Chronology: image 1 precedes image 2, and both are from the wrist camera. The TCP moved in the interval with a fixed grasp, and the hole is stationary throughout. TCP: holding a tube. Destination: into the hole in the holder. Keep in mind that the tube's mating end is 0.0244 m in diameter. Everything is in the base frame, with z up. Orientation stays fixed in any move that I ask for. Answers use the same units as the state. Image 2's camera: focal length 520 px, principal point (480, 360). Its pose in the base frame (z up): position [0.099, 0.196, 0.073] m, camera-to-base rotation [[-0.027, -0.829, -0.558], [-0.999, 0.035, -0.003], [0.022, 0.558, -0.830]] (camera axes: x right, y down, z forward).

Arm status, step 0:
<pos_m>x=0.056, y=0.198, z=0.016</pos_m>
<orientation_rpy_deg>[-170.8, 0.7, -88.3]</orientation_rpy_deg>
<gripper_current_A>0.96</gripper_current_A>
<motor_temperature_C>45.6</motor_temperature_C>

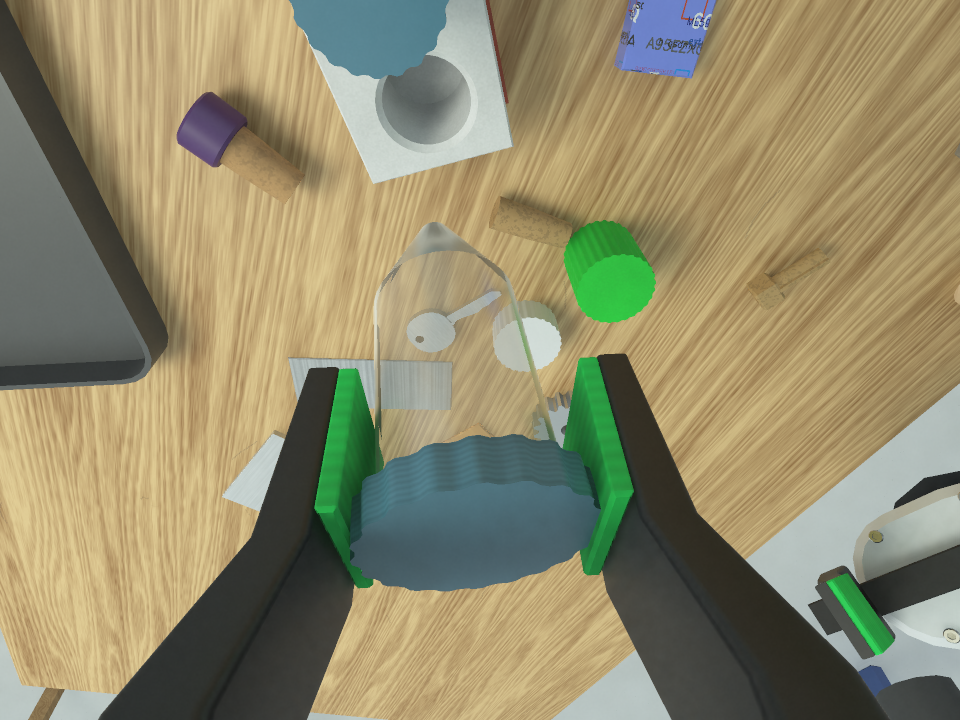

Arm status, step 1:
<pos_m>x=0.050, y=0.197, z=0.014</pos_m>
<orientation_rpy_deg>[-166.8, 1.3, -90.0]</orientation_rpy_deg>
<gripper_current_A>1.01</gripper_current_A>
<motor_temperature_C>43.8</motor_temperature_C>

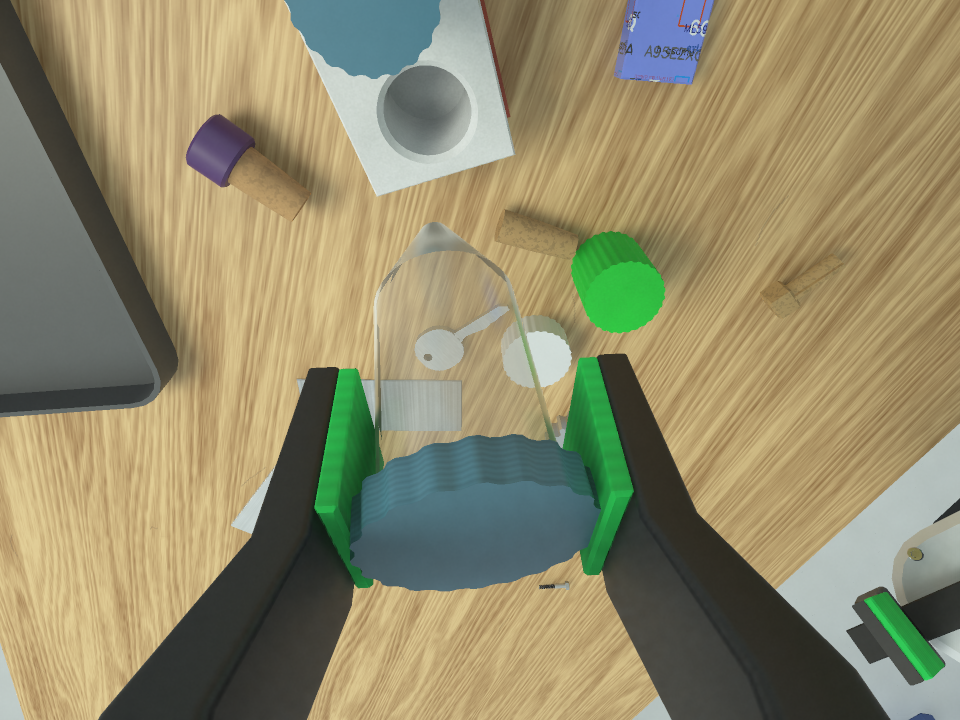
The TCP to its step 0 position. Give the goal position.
x=0.056, y=0.198, z=0.016

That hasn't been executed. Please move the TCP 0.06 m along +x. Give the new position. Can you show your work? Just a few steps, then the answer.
Now at x=0.050, y=0.197, z=0.014
Move by x=0.060, y=0.000, z=0.000
x: 0.050 + 0.060 = 0.110
y: 0.197 + 0.000 = 0.197
z: 0.014 + 0.000 = 0.014
Answer: x=0.110, y=0.197, z=0.014

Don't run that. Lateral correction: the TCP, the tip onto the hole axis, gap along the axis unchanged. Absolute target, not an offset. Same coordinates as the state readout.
x=0.046, y=0.197, z=0.013
